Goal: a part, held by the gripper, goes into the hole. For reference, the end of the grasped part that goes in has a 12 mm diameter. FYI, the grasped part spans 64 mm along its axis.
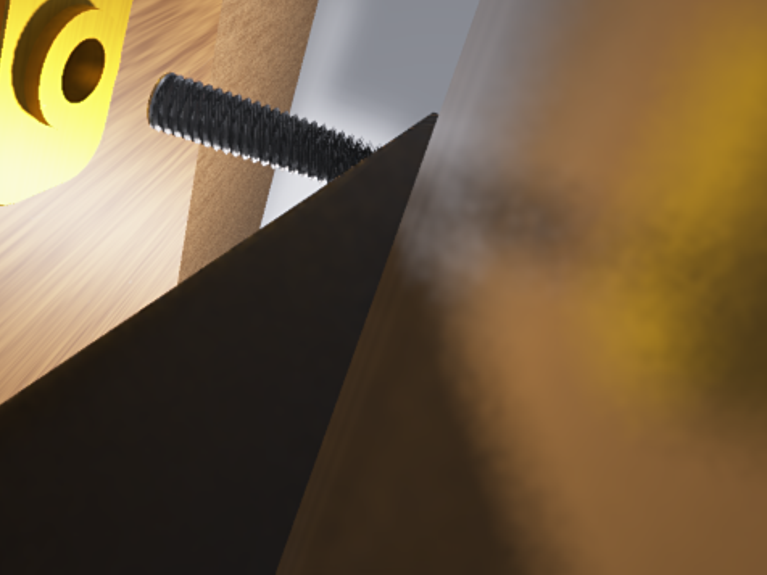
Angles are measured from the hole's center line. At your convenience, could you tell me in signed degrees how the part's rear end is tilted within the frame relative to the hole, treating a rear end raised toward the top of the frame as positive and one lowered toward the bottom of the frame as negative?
+2.0°
